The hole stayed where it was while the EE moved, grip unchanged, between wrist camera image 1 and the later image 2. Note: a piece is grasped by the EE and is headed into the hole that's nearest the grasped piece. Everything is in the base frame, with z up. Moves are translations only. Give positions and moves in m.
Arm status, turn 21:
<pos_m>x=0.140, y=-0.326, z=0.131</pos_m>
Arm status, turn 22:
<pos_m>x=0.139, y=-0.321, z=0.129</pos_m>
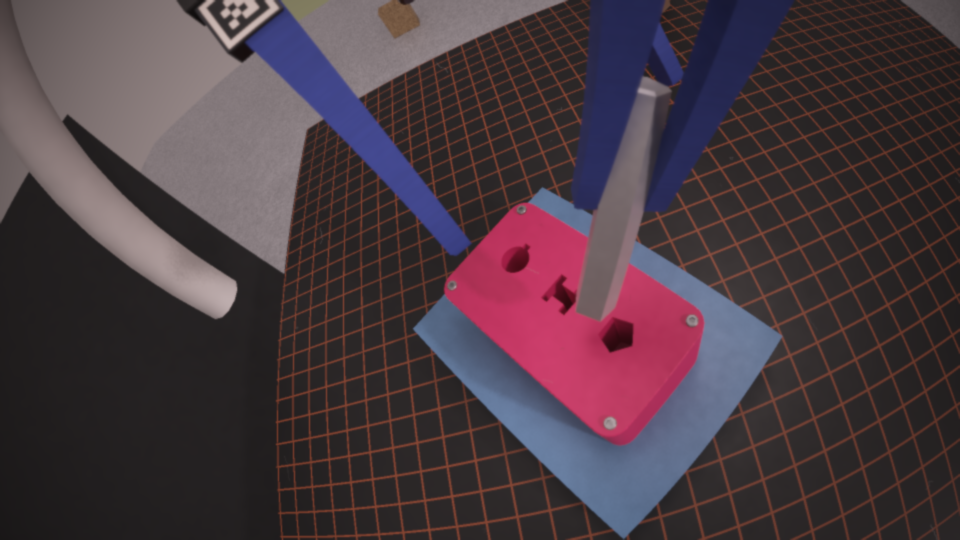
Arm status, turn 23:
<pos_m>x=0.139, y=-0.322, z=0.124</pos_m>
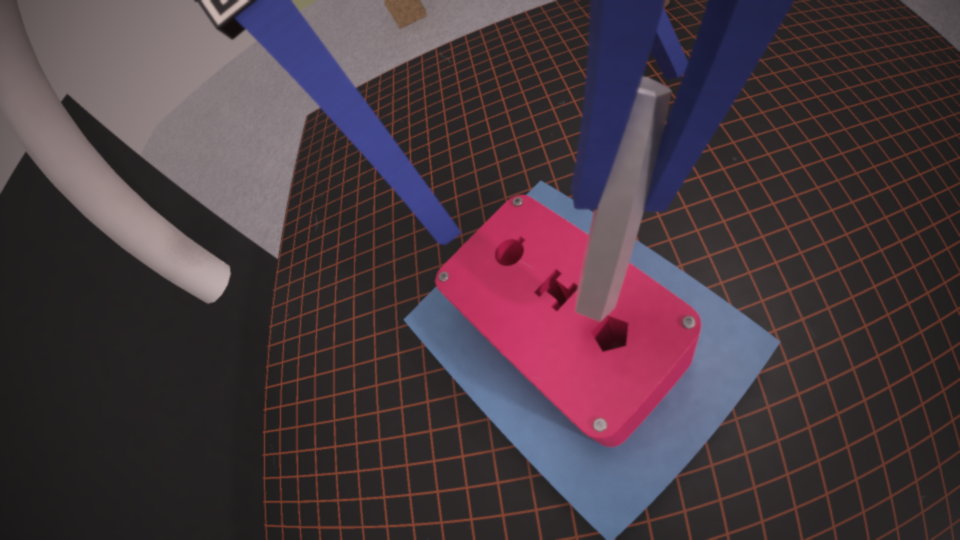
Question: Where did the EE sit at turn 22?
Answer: x=0.139, y=-0.321, z=0.129
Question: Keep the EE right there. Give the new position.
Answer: x=0.139, y=-0.322, z=0.124
